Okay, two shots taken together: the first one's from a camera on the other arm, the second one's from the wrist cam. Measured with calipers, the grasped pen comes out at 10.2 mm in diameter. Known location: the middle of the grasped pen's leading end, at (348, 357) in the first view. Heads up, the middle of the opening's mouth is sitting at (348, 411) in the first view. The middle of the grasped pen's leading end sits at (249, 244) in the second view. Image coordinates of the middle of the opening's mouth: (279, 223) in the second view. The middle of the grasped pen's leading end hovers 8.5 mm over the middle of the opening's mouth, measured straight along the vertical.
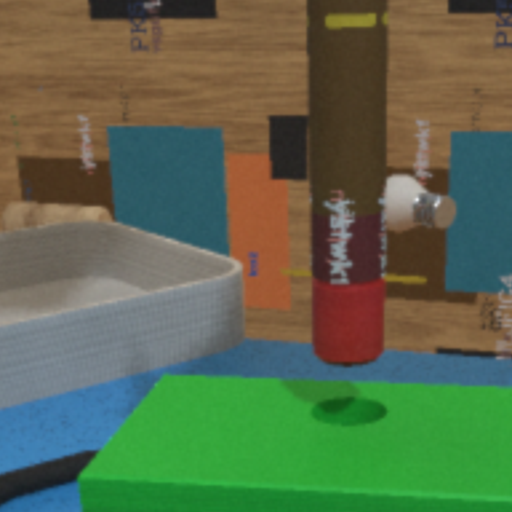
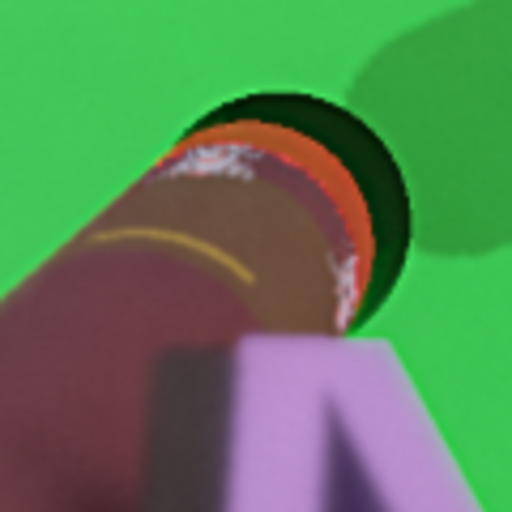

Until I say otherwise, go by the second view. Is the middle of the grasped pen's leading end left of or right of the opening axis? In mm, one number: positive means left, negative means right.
0.6
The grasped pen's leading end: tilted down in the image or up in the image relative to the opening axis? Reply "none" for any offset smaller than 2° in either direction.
none
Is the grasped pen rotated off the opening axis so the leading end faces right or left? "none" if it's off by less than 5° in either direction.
none
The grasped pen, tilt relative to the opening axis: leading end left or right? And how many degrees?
0°
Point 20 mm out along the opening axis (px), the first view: (348, 276)
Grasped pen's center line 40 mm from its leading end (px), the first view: (347, 55)
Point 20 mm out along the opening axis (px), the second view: (241, 277)
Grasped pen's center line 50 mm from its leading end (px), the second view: (115, 424)
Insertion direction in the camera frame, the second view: [0.00, 0.04, 1.00]
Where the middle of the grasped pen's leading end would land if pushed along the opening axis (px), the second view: (265, 223)
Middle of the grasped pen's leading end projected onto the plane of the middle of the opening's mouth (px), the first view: (348, 412)
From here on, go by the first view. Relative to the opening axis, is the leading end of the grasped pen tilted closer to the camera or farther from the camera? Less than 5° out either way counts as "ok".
ok
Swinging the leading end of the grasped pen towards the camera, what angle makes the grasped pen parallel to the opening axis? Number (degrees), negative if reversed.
0
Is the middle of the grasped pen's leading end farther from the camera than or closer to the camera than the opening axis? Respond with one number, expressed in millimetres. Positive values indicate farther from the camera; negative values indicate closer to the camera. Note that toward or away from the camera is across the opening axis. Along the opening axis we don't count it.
-0.6
